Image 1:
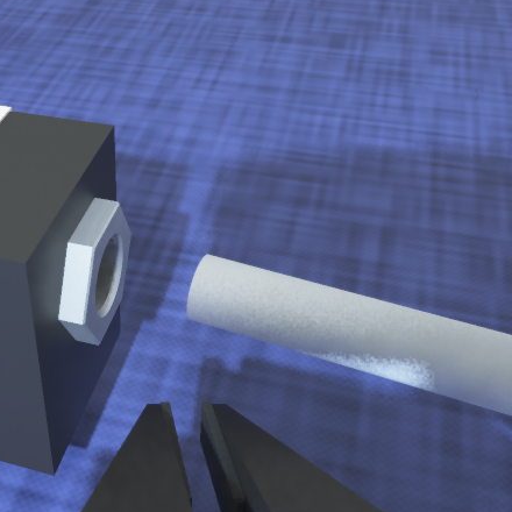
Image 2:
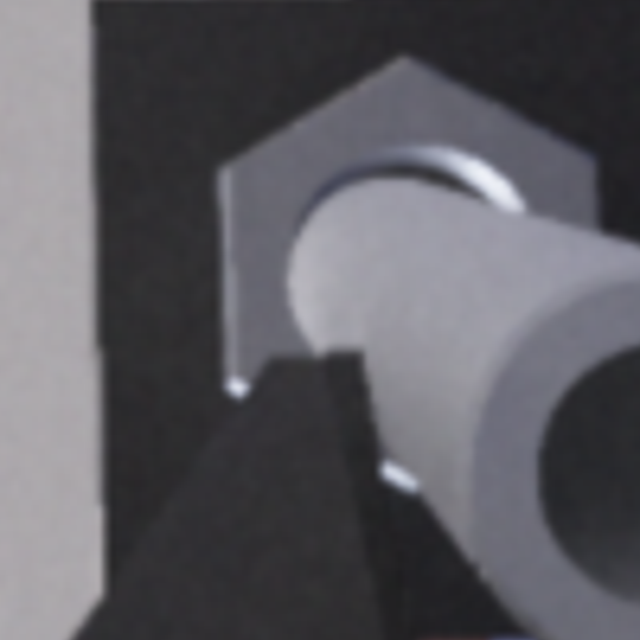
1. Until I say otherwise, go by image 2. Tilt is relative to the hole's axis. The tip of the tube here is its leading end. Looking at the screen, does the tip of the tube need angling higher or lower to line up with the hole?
Lower

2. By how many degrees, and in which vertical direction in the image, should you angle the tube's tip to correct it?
7° down

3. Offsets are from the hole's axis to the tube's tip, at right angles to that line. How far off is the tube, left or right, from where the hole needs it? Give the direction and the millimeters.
3 mm left

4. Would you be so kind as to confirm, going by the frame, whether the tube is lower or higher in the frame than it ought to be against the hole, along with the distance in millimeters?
Lower, 2 mm

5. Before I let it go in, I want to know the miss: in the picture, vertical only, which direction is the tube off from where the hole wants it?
Down
